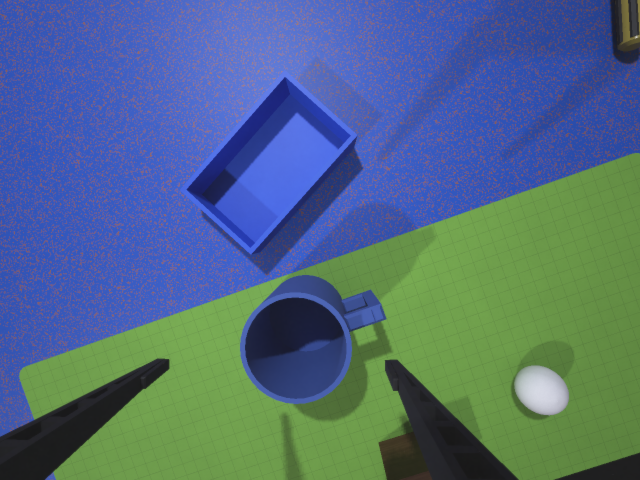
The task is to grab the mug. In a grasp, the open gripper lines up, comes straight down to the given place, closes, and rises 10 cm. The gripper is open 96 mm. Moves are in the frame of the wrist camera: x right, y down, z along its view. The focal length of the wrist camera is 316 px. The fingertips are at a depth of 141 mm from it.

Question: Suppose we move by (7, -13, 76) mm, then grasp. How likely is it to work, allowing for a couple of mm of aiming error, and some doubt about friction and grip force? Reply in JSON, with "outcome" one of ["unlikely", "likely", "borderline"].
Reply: {"outcome": "unlikely"}

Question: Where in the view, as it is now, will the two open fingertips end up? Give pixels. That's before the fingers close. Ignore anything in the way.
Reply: (232, 301) and (371, 301)

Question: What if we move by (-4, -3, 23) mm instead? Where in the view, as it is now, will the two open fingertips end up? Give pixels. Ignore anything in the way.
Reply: (183, 340) and (367, 340)

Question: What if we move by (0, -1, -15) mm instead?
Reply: (152, 374) and (392, 376)
